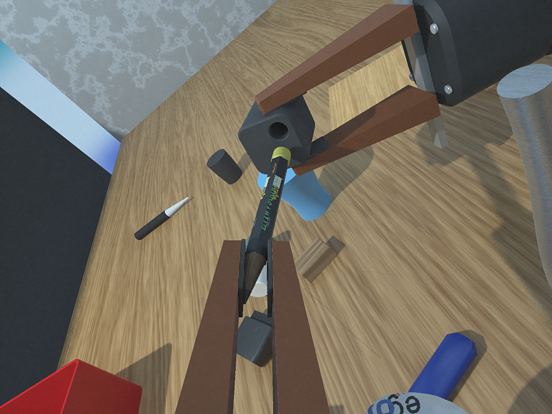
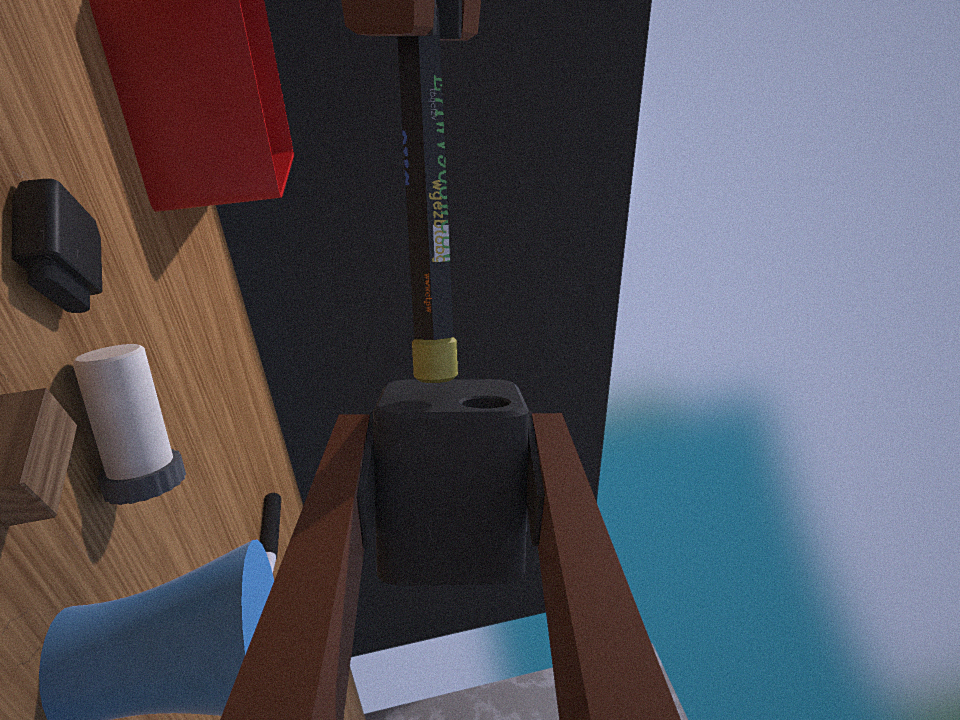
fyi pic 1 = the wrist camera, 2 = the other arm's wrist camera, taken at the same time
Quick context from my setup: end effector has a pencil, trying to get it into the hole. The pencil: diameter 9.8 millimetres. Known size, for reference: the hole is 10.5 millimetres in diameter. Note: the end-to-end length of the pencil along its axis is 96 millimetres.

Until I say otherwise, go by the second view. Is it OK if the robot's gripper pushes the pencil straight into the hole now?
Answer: Not yet. Tilt the pencil's back end 2° right, pivoting on its leading end. Move the pencil 0.0109 m right and 0.0020 m towards the camera. Then slide it straight in.

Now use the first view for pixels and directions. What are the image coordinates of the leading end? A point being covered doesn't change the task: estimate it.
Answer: (282, 153)

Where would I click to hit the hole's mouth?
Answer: (278, 131)

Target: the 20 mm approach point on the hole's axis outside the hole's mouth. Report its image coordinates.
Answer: (271, 150)

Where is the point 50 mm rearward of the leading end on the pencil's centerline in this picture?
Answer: (266, 215)

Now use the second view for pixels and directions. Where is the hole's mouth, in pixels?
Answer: (485, 401)

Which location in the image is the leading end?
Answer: (436, 379)

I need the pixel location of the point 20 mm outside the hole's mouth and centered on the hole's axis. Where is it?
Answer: (485, 311)

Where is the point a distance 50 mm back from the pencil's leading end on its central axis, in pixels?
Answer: (424, 146)

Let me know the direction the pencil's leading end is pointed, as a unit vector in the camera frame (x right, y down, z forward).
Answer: [0.04, 0.98, 0.17]

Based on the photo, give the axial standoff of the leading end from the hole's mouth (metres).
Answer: 0.0047 m

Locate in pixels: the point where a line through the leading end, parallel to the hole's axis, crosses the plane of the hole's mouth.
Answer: (436, 399)

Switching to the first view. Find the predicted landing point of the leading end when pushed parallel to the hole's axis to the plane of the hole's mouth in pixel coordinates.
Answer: (283, 148)

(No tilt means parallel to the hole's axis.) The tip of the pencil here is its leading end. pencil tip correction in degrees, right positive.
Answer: 2

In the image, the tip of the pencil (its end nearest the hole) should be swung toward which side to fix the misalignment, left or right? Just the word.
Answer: right
